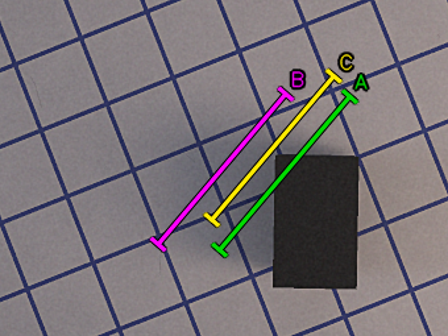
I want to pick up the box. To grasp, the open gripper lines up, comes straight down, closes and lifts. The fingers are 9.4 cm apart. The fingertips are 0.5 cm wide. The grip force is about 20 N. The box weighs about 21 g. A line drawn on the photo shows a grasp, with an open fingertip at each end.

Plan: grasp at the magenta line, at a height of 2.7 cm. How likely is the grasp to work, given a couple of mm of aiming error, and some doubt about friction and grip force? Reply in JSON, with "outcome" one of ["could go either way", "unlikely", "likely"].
{"outcome": "unlikely"}
